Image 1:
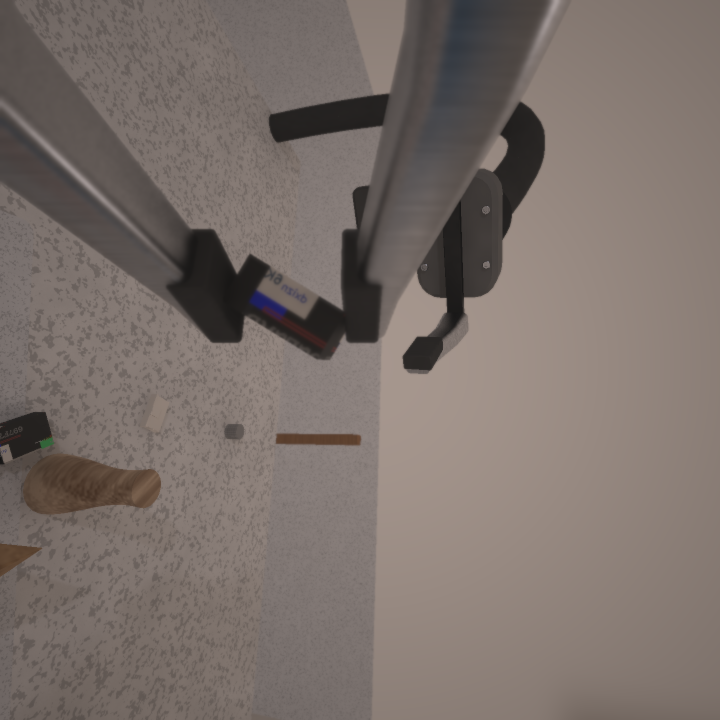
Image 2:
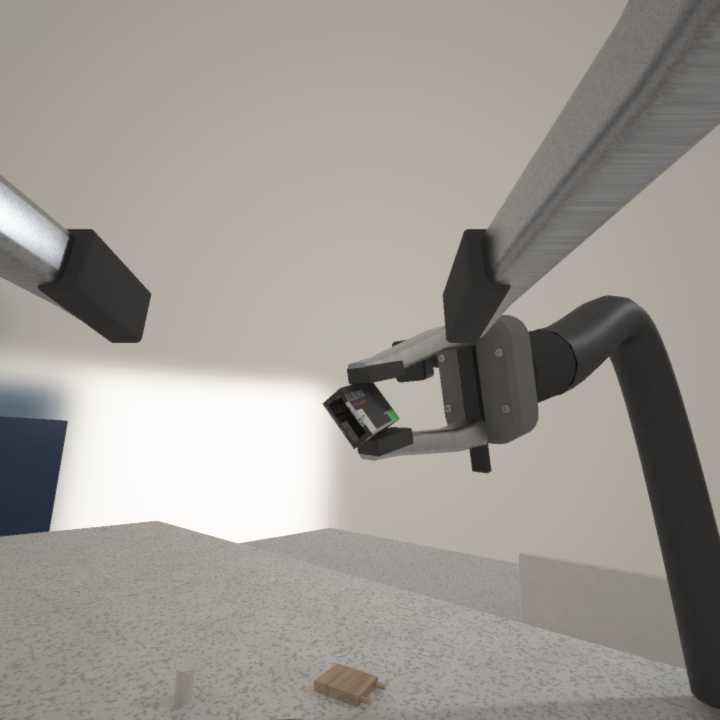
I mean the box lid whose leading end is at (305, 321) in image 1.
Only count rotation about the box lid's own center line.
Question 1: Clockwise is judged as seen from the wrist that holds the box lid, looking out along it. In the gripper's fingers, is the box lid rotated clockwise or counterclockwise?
clockwise
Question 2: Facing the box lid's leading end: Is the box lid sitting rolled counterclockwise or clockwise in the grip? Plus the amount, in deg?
counterclockwise, 32°
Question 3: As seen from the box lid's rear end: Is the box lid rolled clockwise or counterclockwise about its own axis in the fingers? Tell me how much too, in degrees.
clockwise, 32°
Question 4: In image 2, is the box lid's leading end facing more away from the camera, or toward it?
toward
